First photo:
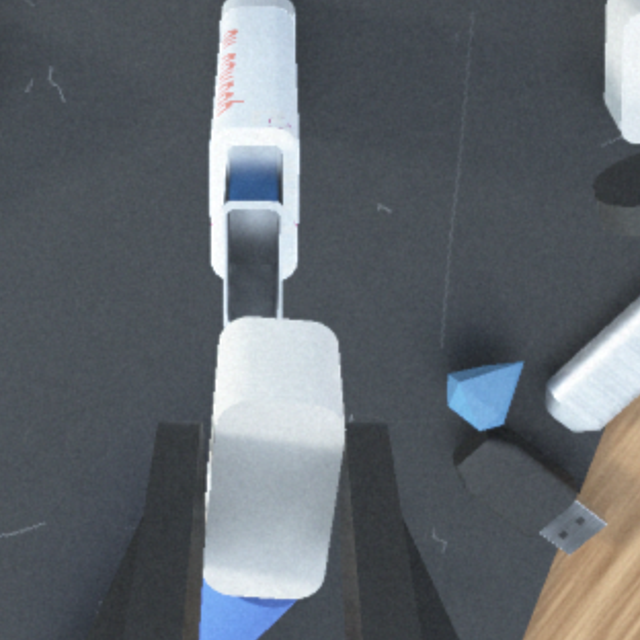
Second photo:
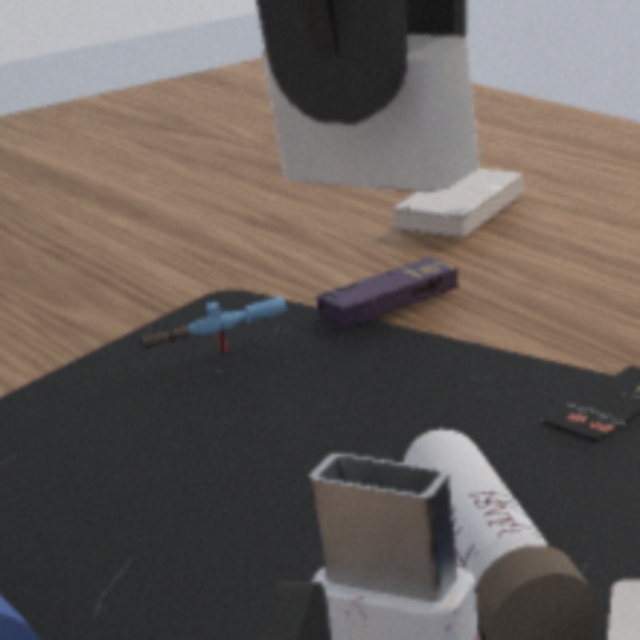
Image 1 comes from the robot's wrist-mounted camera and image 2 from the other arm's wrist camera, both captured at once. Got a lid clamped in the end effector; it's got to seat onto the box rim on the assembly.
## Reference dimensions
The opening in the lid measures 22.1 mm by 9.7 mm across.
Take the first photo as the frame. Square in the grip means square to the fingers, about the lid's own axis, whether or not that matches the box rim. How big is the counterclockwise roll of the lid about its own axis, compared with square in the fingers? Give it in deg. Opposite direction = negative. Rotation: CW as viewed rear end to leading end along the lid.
-5
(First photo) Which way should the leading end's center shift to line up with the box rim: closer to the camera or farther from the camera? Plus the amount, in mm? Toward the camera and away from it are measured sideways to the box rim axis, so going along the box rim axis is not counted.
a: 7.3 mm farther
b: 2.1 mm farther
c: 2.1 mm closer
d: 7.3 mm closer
a
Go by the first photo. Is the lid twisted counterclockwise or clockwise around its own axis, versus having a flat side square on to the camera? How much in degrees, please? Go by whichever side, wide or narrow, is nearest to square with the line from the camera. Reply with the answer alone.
Clockwise, 6°
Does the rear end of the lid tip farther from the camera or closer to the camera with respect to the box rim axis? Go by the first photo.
Farther
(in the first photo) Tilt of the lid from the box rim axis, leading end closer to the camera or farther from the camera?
Closer
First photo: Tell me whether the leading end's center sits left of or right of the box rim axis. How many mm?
Right, 2.5 mm
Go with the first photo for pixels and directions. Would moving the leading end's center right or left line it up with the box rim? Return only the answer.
Left
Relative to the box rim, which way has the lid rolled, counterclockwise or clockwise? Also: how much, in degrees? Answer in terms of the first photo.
Clockwise, 5°
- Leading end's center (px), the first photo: (270, 414)
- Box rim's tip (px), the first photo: (252, 268)
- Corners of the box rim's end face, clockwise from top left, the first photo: (222, 201), (283, 201), (281, 332), (223, 331)
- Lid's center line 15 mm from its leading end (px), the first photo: (271, 498)
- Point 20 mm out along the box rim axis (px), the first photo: (251, 338)
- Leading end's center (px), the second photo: (381, 172)
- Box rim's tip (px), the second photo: (379, 474)
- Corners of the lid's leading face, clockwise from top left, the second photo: (274, 180), (327, 152), (488, 163), (442, 194)
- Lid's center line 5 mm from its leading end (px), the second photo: (376, 134)
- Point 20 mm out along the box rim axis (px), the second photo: (365, 358)
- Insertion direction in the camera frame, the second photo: [0.03, 0.84, 0.54]
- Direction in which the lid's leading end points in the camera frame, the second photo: [0.07, 0.84, 0.54]
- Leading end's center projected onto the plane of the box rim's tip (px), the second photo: (414, 489)
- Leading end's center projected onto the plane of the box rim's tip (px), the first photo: (271, 222)
